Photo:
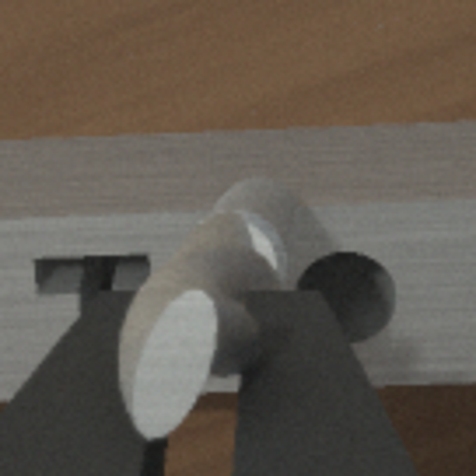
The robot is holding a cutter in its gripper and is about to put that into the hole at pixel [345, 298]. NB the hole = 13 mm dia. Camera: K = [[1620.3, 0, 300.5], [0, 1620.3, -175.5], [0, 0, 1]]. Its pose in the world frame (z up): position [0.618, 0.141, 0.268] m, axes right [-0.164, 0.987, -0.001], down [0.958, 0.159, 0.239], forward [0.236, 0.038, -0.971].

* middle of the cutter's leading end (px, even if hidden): (259, 220)
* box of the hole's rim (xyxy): [294, 251, 396, 343]
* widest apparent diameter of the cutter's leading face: 70 px
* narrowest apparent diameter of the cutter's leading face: 68 px
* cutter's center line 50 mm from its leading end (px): (224, 280)
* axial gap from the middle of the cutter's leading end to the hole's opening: 4.4 mm
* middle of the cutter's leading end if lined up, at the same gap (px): (346, 316)
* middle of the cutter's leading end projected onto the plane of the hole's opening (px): (260, 203)
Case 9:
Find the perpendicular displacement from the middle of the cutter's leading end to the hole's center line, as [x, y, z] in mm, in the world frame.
[11.2, 12.7, 0.0]
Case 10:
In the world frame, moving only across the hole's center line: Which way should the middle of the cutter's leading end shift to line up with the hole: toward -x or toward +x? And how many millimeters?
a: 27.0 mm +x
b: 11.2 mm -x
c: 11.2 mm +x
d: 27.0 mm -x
c
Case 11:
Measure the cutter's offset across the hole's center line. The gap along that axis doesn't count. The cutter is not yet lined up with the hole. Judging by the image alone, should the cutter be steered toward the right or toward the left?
Toward the right
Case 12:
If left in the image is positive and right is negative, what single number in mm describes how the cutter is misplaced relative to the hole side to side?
+10.7 mm
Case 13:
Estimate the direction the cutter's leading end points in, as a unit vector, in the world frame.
[0.35, 0.10, -0.93]
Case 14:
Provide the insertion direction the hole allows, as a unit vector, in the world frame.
[0.00, 0.00, -1.00]
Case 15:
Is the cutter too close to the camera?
Yes.
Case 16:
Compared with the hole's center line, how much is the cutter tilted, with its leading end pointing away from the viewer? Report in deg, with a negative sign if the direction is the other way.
21
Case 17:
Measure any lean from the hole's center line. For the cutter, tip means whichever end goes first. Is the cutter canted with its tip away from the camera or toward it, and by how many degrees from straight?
Tip away from the camera, 21°
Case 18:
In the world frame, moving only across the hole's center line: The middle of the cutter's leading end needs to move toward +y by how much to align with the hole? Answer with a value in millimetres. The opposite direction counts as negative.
12.7
